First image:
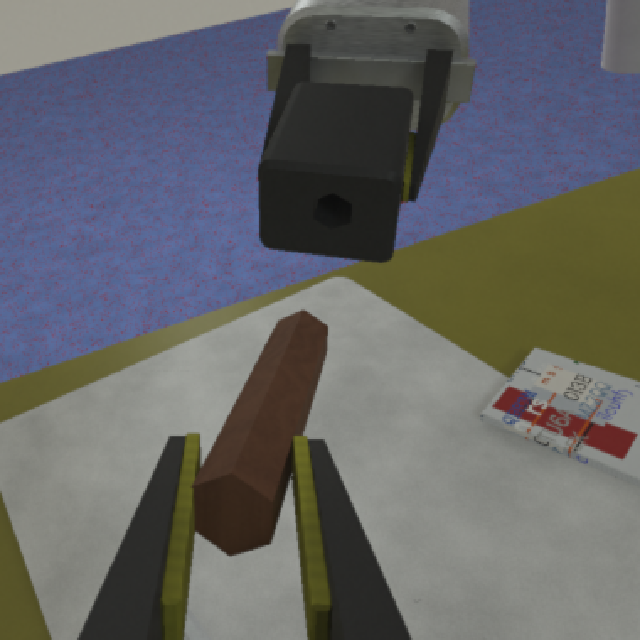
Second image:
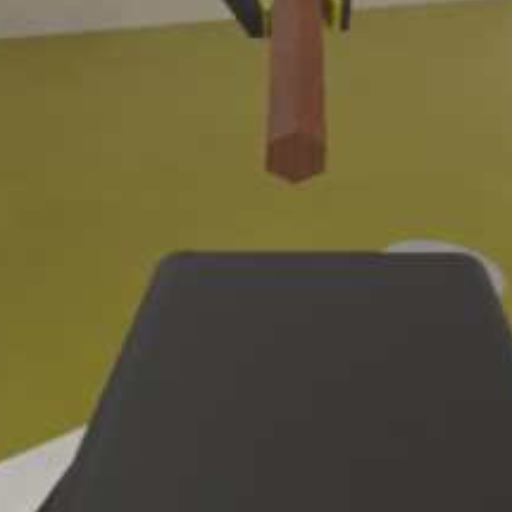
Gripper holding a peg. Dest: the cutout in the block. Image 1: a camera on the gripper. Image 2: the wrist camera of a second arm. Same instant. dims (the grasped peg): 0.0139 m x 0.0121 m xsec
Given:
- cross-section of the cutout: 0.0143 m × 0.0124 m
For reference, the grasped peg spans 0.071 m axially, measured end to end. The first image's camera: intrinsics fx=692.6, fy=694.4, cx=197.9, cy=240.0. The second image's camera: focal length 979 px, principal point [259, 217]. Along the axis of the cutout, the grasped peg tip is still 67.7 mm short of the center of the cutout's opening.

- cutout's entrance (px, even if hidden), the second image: [303, 352]
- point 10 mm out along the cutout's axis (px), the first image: [327, 229]
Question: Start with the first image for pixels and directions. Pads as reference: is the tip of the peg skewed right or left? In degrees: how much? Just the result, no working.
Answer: 13 deg right
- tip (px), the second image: [295, 158]
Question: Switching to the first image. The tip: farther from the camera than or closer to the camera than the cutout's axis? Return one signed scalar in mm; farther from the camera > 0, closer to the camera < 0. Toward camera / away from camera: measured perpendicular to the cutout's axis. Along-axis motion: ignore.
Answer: -9.8
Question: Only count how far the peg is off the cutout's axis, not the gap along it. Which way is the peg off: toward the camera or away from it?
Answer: Toward the camera, 9.8 mm.
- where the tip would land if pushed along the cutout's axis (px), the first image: [342, 187]
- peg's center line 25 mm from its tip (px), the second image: [296, 88]
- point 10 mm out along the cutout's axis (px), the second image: [304, 322]
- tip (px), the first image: [302, 336]
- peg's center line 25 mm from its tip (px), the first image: [284, 381]
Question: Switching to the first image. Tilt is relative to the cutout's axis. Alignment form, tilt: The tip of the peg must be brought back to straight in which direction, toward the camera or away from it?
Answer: The tip must be brought back 23° toward the camera.
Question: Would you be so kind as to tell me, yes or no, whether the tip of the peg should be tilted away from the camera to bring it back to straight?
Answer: No
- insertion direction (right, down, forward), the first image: [0.30, -0.59, 0.75]
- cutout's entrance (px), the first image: [332, 211]
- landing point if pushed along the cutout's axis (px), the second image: [283, 290]
